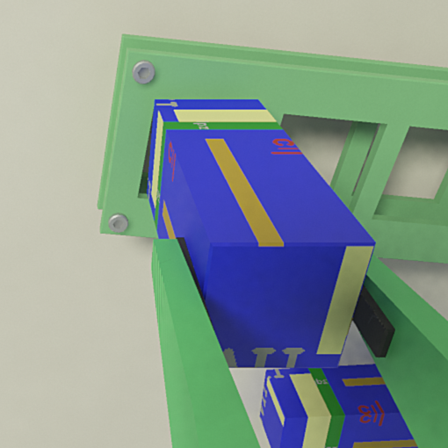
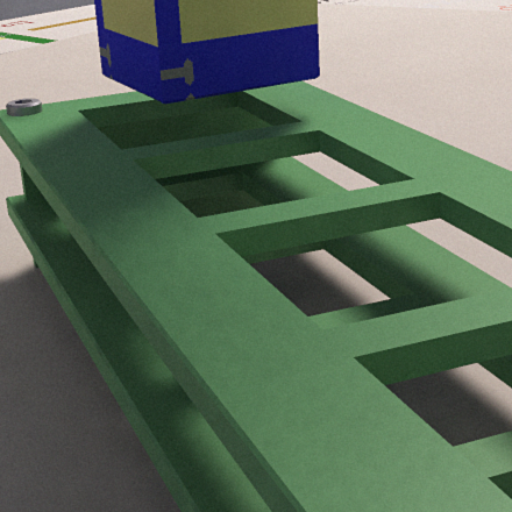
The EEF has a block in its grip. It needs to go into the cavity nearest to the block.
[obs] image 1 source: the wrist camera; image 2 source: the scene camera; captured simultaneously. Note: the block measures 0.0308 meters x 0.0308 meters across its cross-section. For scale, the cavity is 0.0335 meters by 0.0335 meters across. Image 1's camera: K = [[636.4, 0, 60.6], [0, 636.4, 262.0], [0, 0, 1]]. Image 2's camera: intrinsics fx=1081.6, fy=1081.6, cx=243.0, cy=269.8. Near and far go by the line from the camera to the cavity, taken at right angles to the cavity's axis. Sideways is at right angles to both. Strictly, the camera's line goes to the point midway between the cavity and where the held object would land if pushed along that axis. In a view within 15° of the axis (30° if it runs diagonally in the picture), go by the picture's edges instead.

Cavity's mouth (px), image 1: [196, 156]
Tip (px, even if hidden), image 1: [200, 147]
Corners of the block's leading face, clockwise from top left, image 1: [155, 100], [255, 100], [240, 191], [148, 191]
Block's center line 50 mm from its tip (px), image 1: [237, 225]
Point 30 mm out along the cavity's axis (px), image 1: [215, 198]
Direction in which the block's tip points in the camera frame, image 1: [0.00, -0.53, 0.85]
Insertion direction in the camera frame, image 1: [0.00, -0.53, 0.85]
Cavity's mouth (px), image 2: [184, 115]
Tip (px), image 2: [207, 77]
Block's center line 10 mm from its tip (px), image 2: [203, 23]
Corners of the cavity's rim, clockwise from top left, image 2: [77, 110], [237, 87], [302, 121], [121, 149]
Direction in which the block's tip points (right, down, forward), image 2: [0.06, 0.93, 0.37]
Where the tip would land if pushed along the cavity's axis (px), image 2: [210, 110]
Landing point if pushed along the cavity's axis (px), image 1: [196, 140]
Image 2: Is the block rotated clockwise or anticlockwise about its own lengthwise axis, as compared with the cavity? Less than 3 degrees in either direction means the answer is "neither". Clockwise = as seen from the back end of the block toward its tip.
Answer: Anticlockwise
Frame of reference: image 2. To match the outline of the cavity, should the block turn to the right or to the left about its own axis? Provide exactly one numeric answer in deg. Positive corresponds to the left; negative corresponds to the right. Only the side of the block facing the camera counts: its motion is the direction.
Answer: 6
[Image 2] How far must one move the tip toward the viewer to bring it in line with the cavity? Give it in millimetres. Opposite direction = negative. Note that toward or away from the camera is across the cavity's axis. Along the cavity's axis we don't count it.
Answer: 2.9
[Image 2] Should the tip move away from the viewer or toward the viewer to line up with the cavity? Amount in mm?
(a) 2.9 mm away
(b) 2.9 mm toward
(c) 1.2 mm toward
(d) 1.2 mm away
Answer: b
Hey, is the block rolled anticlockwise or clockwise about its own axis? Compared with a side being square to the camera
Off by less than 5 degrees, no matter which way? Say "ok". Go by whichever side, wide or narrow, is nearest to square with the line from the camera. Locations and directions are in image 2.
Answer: Anticlockwise
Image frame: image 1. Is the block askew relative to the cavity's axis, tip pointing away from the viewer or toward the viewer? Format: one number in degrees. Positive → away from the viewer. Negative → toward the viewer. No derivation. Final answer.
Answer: 0
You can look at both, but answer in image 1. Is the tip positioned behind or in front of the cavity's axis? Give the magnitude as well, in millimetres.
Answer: In front, 5.2 mm
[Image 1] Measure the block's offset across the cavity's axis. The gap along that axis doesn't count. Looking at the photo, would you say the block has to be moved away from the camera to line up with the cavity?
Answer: Yes
